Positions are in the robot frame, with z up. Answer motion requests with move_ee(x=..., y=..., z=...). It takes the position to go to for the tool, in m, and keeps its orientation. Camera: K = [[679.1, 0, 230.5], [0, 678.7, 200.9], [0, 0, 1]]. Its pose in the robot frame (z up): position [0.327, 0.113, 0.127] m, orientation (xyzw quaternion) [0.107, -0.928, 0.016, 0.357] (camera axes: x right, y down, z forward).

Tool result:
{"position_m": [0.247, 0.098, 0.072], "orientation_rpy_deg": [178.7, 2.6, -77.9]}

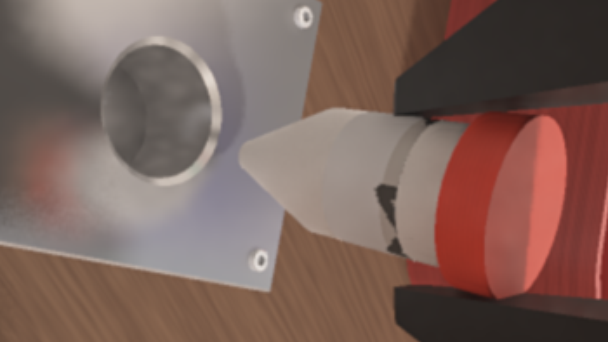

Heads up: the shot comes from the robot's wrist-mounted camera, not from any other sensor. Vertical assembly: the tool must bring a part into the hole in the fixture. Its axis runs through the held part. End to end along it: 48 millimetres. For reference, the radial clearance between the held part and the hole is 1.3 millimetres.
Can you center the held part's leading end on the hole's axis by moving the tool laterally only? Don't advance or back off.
move_ee(x=0.262, y=0.094, z=0.072)
